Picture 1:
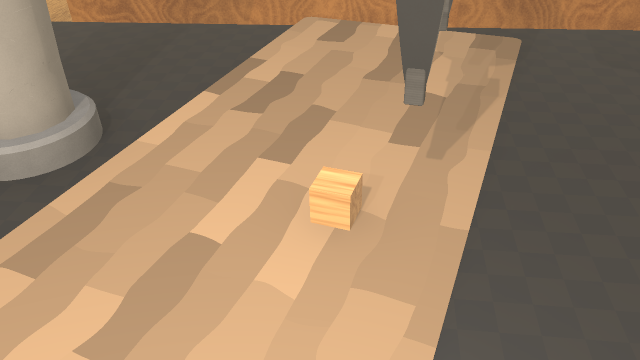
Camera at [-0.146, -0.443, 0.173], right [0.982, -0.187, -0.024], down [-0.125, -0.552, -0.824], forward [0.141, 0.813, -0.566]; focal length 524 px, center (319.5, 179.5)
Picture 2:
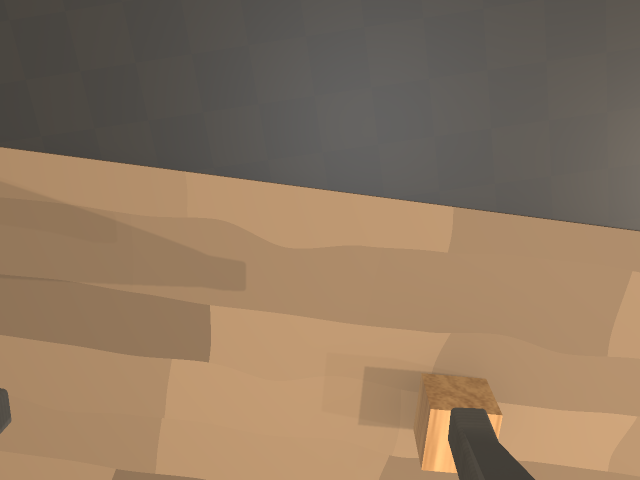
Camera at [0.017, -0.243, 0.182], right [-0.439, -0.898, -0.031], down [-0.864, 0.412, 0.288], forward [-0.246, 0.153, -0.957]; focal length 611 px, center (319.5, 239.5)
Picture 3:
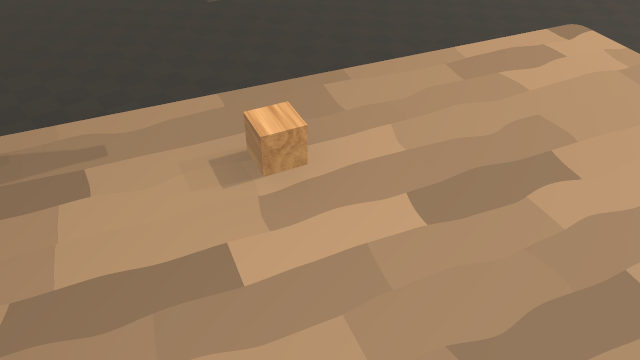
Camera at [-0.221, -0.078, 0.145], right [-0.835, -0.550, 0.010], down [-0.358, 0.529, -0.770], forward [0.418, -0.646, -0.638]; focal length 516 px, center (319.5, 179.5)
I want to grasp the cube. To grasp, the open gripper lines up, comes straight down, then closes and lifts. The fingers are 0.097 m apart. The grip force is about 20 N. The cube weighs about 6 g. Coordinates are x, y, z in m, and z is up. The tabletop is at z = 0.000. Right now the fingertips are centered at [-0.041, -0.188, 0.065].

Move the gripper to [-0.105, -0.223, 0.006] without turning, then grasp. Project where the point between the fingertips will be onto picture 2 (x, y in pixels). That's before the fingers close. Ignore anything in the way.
[444, 430]

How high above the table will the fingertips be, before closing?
0.006 m

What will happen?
It's held firmly, and lifts cleanly.

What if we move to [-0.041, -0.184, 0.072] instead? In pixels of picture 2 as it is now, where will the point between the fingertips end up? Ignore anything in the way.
[202, 441]

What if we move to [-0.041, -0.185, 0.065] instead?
[213, 420]

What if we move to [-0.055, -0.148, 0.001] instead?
[176, 385]

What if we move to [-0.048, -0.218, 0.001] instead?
[355, 286]

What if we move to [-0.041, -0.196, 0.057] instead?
[263, 382]

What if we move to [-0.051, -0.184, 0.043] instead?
[246, 404]
